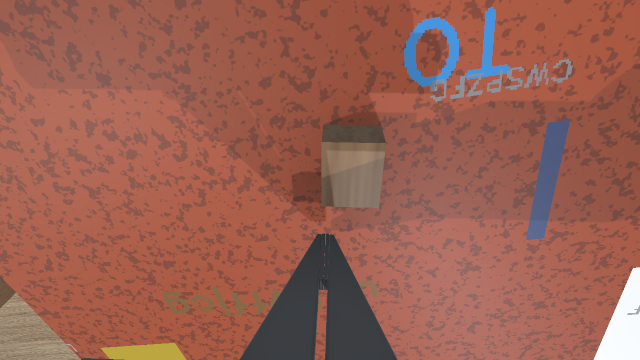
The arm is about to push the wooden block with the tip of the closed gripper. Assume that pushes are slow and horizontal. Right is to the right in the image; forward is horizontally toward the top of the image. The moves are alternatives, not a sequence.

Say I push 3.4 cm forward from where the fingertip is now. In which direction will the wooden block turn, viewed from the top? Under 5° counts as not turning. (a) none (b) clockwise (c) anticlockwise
b

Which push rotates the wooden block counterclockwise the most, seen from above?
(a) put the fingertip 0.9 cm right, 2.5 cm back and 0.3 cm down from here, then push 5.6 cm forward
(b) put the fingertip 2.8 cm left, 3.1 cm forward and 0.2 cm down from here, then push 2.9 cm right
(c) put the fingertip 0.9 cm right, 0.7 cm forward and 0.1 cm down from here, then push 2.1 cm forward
(b)

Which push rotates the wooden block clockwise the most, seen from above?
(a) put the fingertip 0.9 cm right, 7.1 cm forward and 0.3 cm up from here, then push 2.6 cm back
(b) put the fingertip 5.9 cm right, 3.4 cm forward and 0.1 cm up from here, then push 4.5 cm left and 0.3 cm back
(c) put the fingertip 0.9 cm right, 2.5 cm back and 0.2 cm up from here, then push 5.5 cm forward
(b)

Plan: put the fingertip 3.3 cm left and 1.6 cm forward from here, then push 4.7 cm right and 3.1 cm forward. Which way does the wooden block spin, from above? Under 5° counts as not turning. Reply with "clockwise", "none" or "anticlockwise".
clockwise

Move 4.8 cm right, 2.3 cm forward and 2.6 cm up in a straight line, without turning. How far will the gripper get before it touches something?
All the way

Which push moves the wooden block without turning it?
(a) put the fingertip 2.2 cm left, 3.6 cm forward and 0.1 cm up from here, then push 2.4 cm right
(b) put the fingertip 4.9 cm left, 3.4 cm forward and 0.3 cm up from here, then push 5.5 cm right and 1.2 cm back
(a)
